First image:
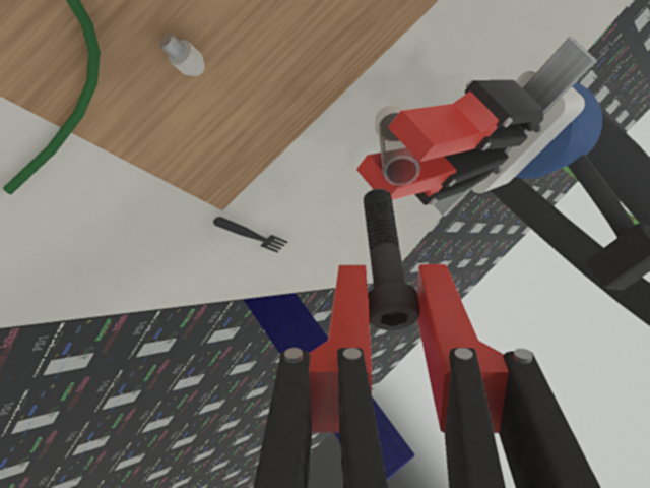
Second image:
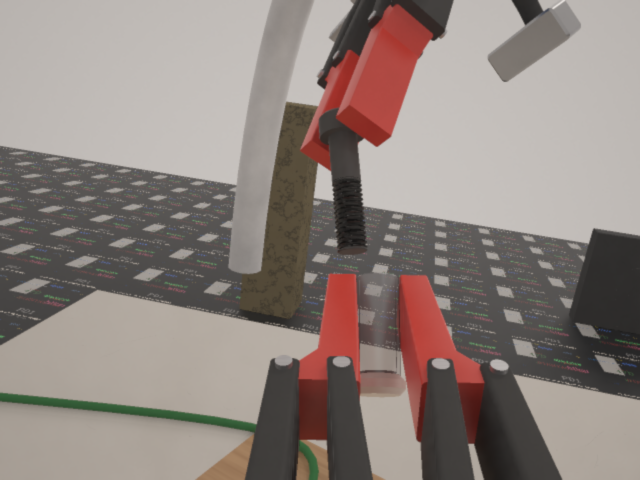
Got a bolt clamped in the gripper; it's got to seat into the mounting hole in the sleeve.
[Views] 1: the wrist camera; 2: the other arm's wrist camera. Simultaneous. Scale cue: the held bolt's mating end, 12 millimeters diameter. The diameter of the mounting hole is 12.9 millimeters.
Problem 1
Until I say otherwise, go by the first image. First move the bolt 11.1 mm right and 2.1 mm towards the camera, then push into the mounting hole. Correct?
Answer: Not yet. Swing the bolt's rear end 9.0° towards the camera, pivoting on its tip. Then make that move, and push it straight in.
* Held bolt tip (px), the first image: (377,197)
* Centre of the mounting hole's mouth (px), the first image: (401,171)
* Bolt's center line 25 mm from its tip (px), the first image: (384,246)
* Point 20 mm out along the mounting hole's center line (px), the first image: (405,202)
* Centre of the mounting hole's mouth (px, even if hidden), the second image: (377,278)
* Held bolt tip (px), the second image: (352,251)
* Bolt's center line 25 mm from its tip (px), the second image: (347,189)
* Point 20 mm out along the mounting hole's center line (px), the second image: (376,227)
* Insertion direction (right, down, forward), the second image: [-0.02, 0.94, -0.35]
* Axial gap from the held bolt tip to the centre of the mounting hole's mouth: 12.6 mm
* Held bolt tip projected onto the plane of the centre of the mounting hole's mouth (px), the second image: (352,283)
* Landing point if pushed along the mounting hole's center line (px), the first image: (375,178)
